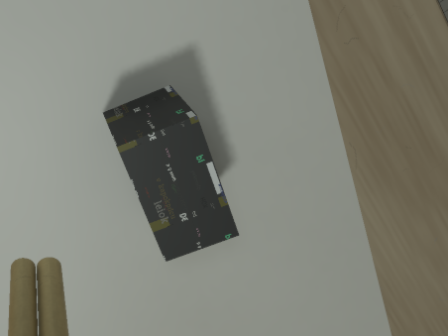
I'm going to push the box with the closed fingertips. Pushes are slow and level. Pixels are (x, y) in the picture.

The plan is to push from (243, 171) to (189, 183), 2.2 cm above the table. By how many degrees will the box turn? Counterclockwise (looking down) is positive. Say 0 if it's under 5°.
-22
